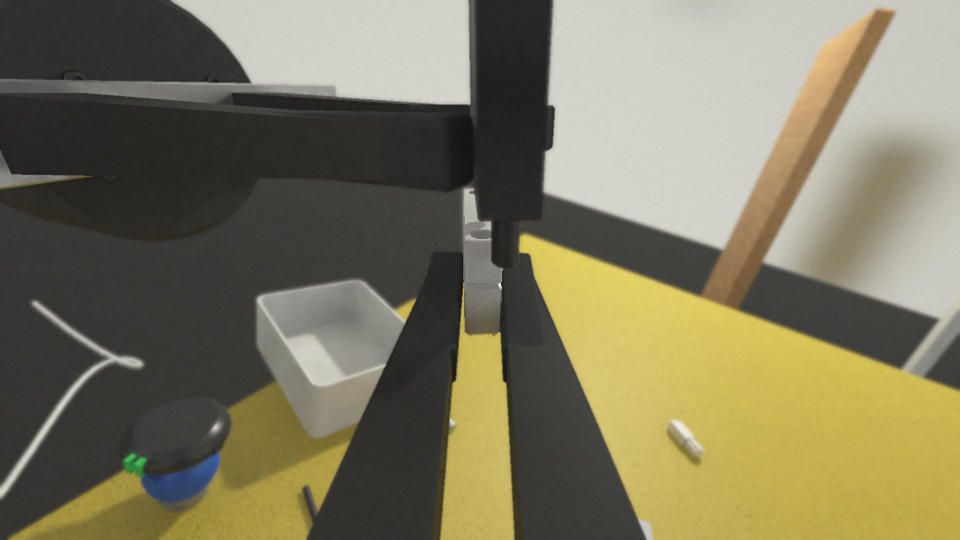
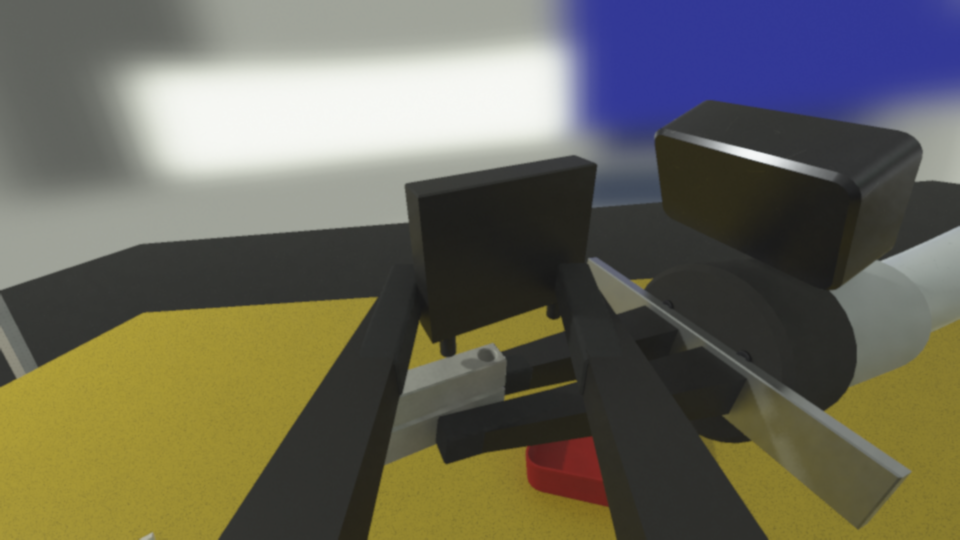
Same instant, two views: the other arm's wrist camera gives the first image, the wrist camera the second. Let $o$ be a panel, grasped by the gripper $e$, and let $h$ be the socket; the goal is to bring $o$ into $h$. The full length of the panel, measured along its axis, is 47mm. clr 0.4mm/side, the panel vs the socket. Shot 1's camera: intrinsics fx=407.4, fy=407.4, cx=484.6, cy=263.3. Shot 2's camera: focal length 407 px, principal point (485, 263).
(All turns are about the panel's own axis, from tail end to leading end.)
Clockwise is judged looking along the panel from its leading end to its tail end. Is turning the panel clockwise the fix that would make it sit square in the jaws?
No

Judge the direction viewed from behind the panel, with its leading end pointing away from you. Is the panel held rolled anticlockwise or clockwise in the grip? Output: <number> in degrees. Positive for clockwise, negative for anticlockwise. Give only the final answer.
-28

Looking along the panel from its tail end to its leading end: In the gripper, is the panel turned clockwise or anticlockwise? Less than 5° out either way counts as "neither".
Anticlockwise
